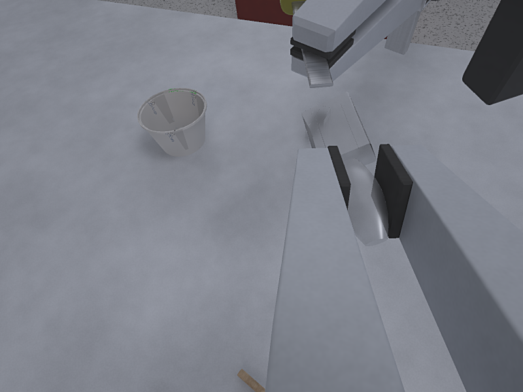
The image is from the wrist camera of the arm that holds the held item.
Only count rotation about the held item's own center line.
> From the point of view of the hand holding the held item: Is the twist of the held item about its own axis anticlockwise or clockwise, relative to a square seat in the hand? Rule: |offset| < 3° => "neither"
Anticlockwise
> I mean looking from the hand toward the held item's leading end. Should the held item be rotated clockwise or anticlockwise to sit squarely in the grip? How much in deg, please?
24° clockwise
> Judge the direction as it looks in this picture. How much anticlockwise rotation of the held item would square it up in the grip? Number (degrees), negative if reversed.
-24
